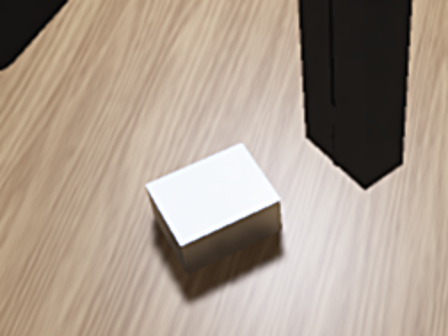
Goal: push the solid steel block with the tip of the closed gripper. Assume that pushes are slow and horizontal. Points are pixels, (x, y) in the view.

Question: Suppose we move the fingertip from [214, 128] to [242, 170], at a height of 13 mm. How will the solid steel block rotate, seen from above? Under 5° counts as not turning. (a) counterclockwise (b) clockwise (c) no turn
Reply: b
